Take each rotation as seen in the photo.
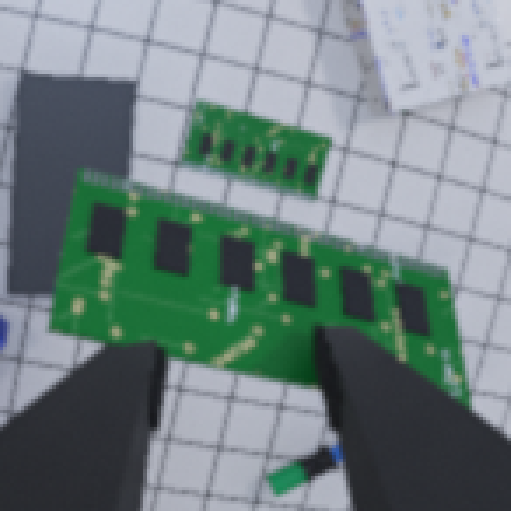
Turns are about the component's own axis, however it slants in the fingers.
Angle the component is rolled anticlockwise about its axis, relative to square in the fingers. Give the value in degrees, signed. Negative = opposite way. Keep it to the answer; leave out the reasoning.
-20
